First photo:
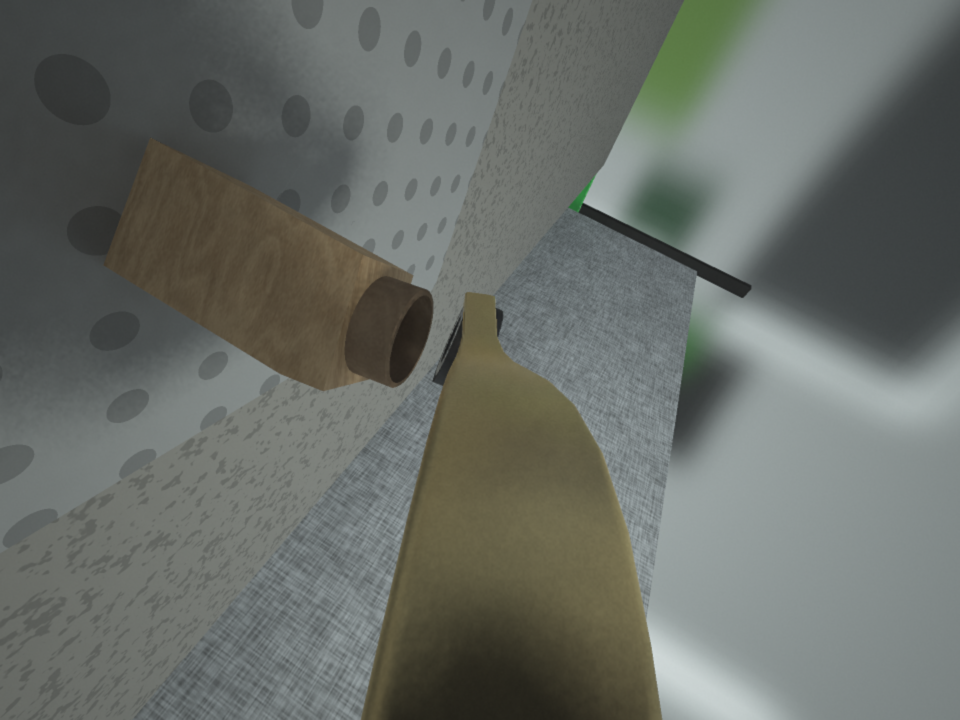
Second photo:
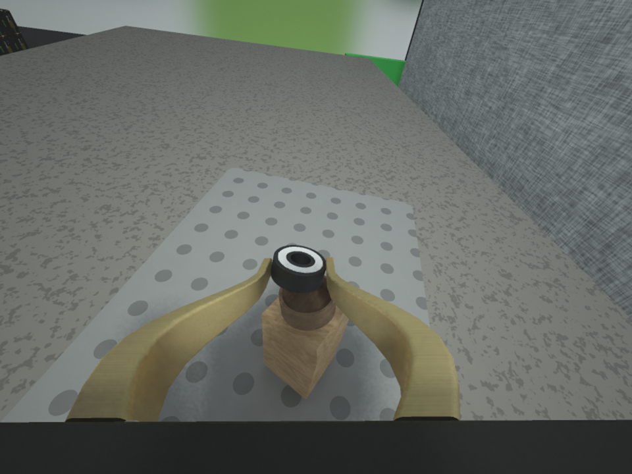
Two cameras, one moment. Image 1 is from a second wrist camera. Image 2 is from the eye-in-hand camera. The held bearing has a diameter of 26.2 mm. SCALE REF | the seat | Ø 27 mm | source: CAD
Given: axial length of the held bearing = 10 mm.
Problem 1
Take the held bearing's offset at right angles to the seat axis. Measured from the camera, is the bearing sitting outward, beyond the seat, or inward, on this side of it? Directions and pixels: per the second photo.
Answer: Outward

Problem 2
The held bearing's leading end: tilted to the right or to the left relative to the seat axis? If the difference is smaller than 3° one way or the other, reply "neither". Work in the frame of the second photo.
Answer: Left

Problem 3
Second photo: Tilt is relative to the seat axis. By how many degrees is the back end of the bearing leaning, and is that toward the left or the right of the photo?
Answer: 14.6°, toward the right.

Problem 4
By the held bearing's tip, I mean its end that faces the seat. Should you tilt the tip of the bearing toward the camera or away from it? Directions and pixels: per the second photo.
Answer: away

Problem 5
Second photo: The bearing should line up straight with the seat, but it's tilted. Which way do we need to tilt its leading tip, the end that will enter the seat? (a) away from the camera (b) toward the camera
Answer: a
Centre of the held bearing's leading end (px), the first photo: [451, 338]
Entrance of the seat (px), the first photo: [412, 339]
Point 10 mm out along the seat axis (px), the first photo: [443, 351]
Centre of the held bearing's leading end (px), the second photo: [296, 275]
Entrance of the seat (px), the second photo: [307, 291]
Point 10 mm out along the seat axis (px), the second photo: [306, 278]
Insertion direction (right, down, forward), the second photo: [0.02, 0.79, 0.61]
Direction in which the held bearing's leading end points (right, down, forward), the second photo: [-0.22, 0.87, 0.45]
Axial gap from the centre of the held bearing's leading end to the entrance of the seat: 12 mm
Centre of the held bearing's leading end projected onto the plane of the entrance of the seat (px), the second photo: [298, 290]
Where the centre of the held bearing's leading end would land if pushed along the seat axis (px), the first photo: [413, 325]
